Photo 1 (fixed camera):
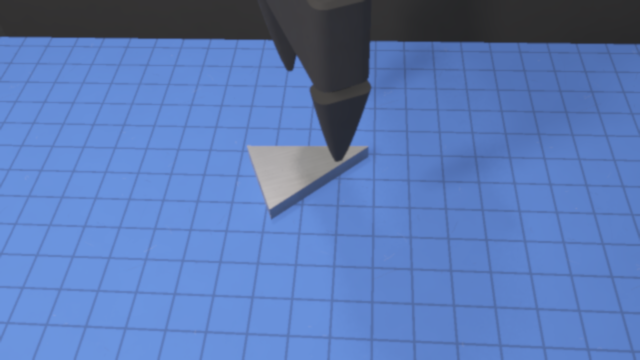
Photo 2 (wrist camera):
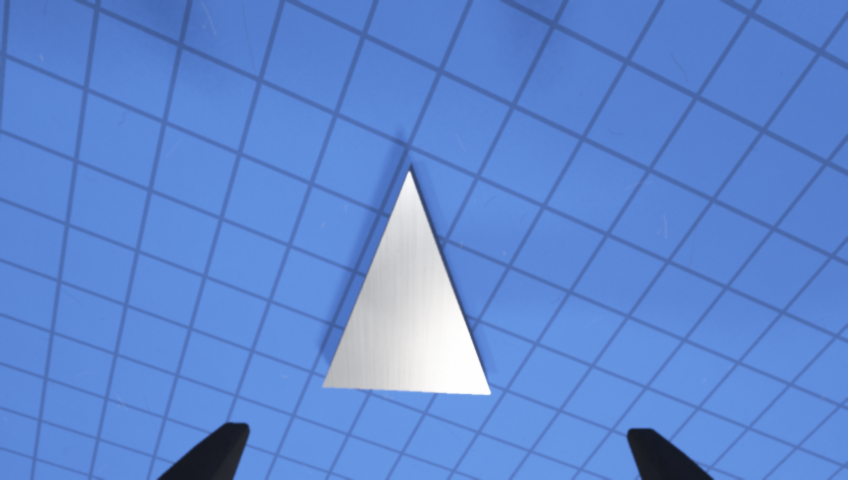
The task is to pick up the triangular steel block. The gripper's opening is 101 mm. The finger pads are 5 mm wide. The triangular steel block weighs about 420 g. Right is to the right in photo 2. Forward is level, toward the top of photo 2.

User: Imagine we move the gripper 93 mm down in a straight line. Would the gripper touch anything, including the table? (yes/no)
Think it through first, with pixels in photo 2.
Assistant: Path of the gripper's tip: (436, 431) to (436, 273)
Height above the table: 84 mm to -9 mm
After 85 mm, a finger hits the table at (563, 286).
Answer: yes
